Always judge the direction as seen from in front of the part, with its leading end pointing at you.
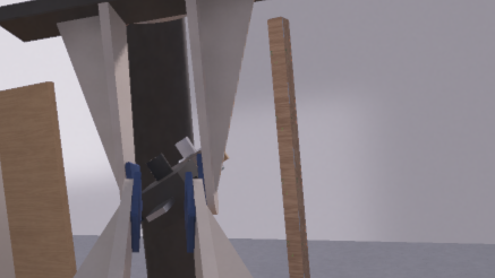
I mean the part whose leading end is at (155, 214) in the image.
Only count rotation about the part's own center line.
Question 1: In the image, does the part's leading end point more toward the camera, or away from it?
Toward
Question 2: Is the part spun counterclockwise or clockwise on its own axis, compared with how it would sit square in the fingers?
Counterclockwise
